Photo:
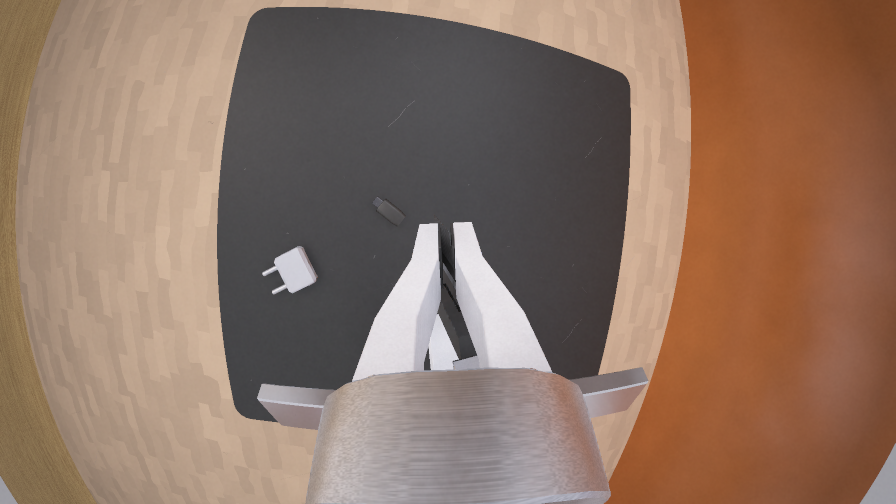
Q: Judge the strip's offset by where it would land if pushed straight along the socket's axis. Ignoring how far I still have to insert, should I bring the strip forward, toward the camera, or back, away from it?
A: I should bring it back.
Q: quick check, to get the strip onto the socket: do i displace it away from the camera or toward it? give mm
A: away from the camera, 2.8 mm
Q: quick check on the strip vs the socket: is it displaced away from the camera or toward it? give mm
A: toward the camera, 2.8 mm
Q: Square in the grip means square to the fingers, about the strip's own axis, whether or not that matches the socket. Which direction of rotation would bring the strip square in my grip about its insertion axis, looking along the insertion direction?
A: Clockwise
